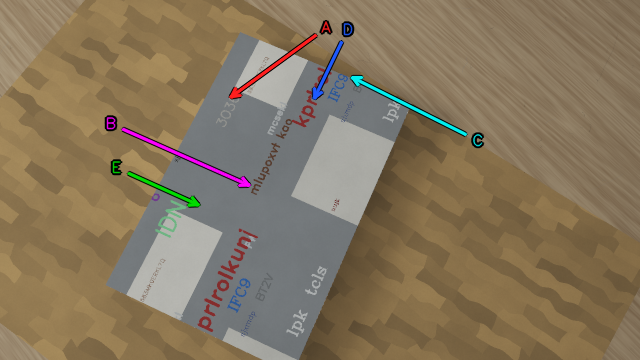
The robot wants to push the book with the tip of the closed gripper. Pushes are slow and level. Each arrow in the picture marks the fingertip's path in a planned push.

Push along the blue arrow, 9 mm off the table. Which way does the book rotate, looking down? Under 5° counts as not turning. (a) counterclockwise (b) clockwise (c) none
c
